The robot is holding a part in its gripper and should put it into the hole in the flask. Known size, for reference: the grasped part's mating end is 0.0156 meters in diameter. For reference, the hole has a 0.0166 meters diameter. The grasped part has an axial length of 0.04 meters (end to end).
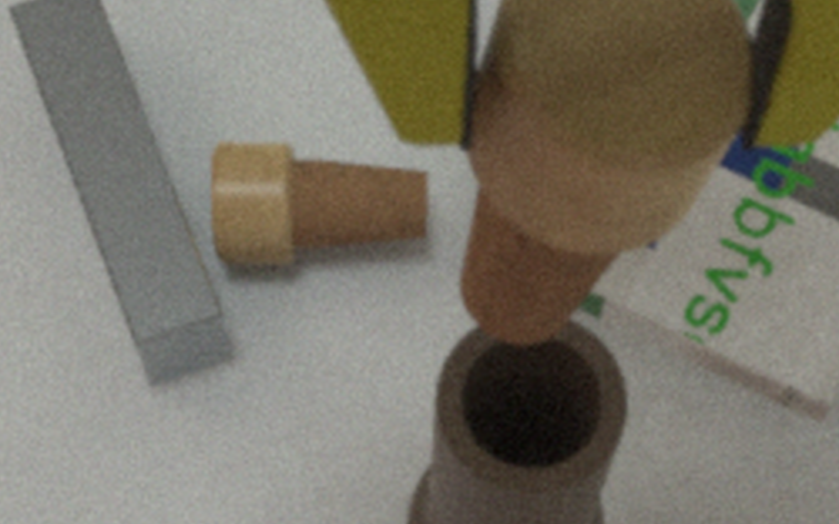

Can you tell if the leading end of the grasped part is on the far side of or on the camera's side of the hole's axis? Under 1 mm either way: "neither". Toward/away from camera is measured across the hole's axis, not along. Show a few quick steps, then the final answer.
Leading end at (517, 290), hole at (531, 401)
Gap along the axis ≈ 26.6 mm
Pushed straight in, it lands at (501, 391)
Its miss has a component of 4.6 px away from the camera
Scale that way ≈ 8.12 px/mm
Offset = 4.6 / 8.12 = 0.6 mm
Answer: neither

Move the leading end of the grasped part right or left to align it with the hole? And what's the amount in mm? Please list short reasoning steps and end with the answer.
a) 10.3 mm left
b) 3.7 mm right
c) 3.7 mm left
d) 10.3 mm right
Leading end at (517, 290), hole at (531, 401)
Gap along the axis ≈ 26.6 mm
Pushed straight in, it lands at (501, 391)
Its miss has a component of 31.6 px left
Scale that way ≈ 8.58 px/mm
Offset = 31.6 / 8.58 = 3.7 mm
Answer: b

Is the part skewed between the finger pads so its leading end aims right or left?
left

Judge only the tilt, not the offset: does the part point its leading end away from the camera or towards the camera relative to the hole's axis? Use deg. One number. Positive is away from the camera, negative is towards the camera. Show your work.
If it were straight, the part would be seen about 26° from end-on
It's seen about 32° from end-on
Its tail end leans 32 - 26 = 6° away from the camera, so its leading end points towards the camera
Answer: -6

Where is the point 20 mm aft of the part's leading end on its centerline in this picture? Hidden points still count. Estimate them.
(567, 180)

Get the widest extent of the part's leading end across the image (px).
117

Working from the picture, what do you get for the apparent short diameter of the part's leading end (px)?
103

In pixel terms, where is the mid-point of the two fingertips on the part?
(605, 120)

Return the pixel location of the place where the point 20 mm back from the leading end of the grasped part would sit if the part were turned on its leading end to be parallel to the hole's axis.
(533, 191)
